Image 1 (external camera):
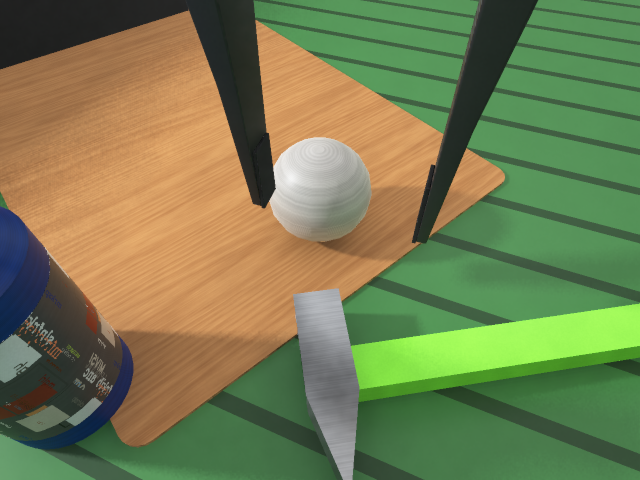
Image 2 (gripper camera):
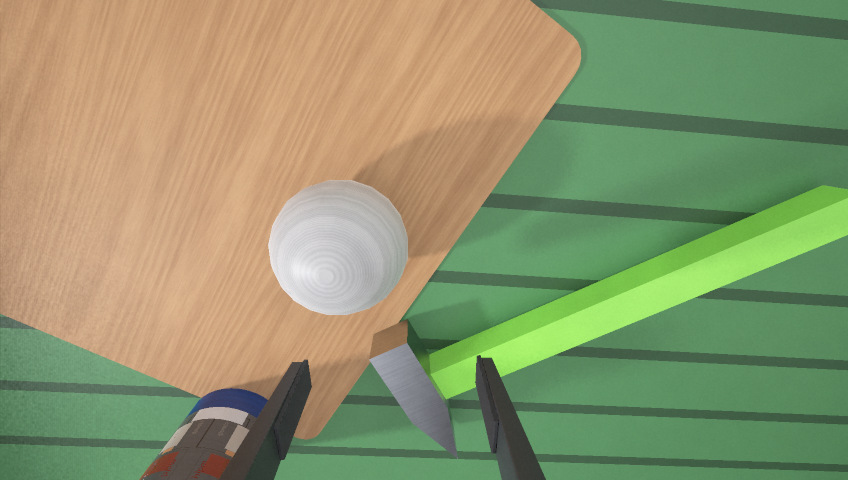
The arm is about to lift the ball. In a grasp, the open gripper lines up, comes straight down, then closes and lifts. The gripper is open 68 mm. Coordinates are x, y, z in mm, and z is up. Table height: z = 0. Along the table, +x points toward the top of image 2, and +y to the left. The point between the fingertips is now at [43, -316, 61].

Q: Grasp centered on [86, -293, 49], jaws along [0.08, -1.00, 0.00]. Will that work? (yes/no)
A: no
